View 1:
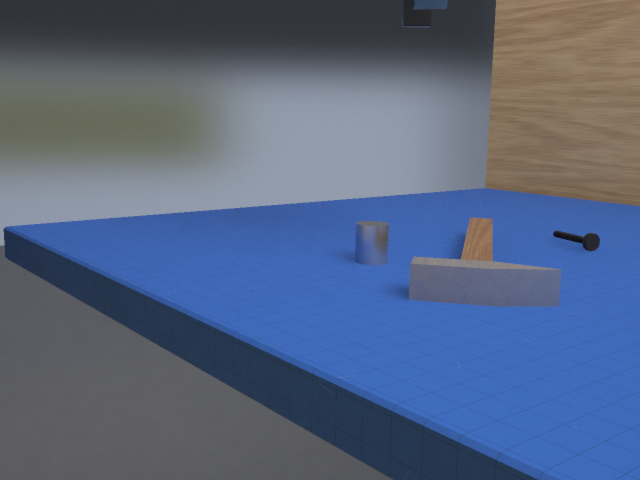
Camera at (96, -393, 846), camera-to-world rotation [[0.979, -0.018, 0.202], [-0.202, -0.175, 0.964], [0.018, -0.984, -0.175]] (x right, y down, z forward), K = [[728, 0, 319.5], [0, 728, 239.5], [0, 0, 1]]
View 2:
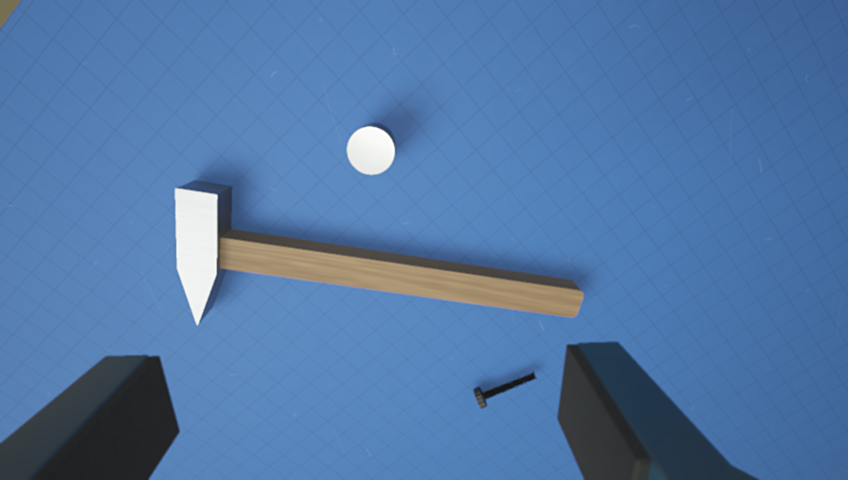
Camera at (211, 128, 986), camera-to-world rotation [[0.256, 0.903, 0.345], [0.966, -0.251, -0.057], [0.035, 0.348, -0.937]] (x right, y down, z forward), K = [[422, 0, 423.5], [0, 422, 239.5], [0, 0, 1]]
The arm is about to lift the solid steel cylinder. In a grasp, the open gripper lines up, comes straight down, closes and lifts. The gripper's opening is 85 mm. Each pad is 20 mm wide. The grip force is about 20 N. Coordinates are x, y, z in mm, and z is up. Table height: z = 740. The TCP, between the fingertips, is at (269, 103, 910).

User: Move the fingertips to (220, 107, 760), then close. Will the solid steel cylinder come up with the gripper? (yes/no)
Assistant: no
